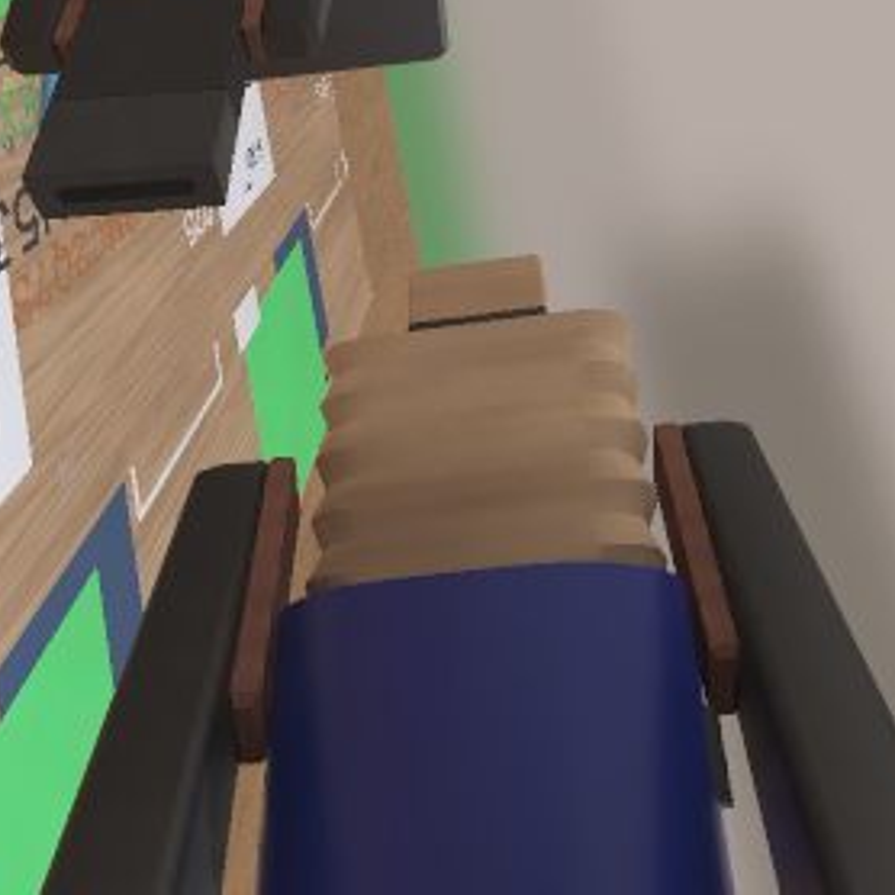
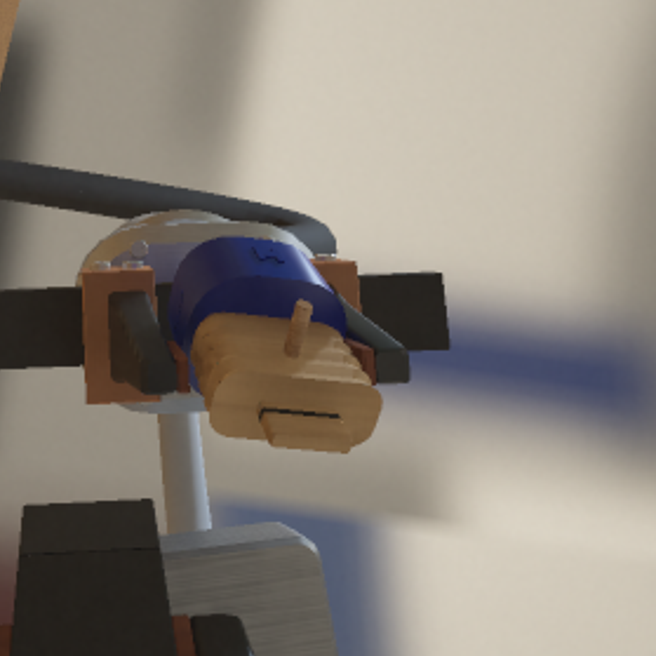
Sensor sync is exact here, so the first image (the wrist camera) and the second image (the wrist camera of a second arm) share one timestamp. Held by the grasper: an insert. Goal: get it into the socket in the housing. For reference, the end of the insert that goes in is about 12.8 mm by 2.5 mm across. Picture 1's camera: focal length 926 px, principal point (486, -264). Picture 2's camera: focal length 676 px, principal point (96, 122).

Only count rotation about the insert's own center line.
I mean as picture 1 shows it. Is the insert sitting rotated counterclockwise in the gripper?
Yes
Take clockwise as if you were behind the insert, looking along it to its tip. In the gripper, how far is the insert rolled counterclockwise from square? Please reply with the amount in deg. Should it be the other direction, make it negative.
+10
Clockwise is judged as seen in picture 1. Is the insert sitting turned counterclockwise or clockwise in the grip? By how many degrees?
Counterclockwise, 10°
